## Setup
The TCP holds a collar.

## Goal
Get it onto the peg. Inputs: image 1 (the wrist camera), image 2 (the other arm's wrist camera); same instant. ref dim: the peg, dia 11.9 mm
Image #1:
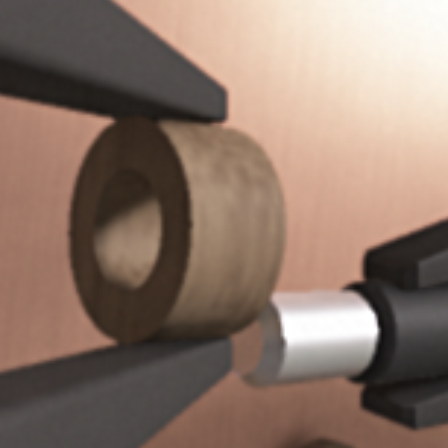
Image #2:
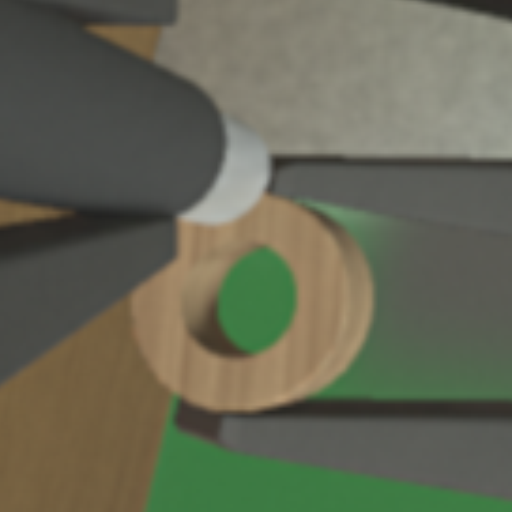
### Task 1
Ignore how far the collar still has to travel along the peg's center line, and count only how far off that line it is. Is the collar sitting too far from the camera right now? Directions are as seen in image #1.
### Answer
No

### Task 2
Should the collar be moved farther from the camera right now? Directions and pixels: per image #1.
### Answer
Yes

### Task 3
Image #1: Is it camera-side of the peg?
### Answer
Yes.

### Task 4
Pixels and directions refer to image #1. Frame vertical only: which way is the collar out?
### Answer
Toward the top

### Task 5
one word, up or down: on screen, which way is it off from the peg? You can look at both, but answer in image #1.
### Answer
up
